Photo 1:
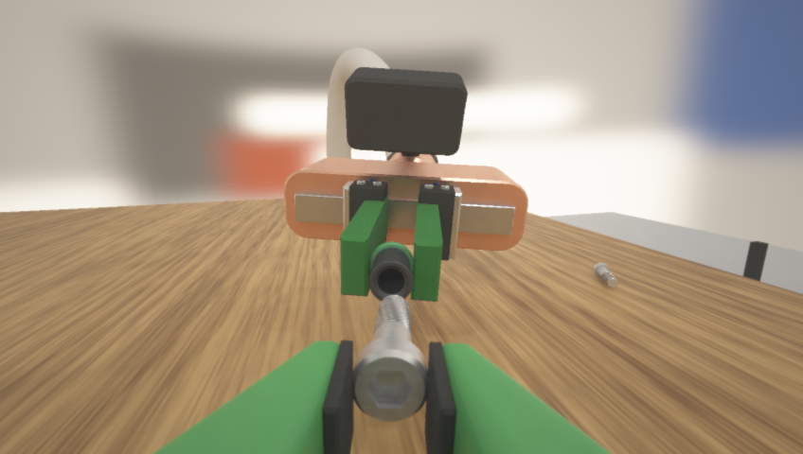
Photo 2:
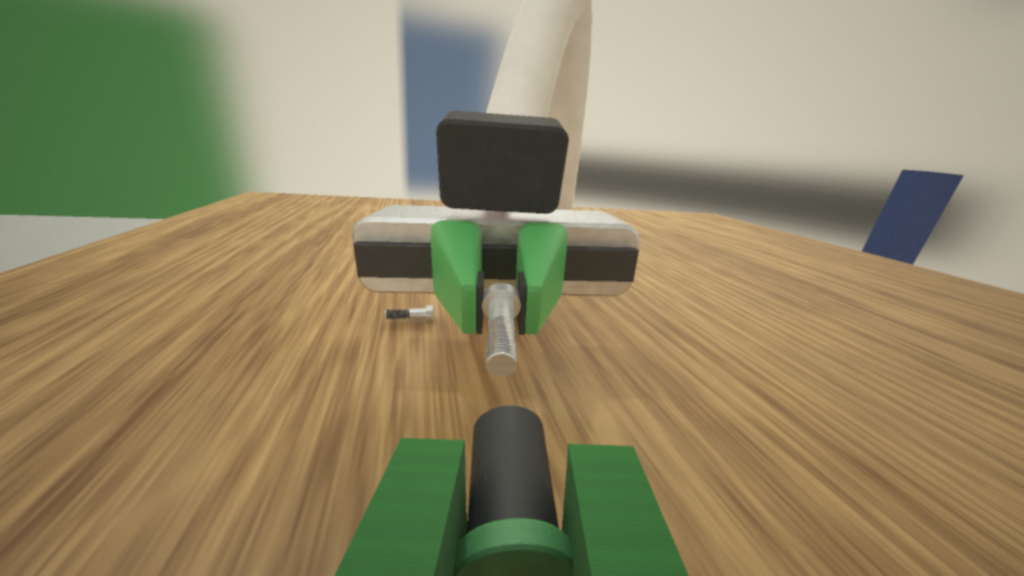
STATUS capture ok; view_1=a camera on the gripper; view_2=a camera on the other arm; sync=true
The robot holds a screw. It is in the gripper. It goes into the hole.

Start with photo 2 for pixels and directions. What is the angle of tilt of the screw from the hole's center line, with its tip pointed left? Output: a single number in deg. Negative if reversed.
1.0
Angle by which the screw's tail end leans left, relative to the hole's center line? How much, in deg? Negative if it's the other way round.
-1.0
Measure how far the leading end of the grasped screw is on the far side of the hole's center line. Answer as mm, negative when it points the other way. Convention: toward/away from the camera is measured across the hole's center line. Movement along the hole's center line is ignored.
1
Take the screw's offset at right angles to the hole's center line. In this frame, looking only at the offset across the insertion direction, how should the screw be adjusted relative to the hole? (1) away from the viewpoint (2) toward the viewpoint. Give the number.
2
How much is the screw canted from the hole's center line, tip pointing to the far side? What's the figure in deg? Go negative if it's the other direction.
0.8
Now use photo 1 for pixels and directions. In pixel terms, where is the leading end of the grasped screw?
(394, 309)
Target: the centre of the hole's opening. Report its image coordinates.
(391, 282)
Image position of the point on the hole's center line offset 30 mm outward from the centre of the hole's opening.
(389, 323)
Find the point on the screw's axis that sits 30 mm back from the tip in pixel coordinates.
(390, 376)
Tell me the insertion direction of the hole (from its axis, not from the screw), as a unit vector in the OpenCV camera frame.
[-0.02, -0.14, 0.99]
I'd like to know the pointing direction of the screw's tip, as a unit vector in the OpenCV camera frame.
[0.00, -0.13, 0.99]
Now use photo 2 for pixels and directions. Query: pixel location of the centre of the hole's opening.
(508, 429)
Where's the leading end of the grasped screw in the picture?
(501, 365)
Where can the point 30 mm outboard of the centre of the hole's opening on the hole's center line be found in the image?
(504, 338)
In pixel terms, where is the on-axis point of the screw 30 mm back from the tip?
(501, 303)
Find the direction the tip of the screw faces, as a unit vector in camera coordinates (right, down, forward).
[0.03, 0.47, -0.88]
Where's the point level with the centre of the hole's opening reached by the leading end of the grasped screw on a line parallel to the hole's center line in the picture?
(503, 431)
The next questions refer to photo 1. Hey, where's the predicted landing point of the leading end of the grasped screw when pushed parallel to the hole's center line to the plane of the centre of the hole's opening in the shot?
(394, 284)
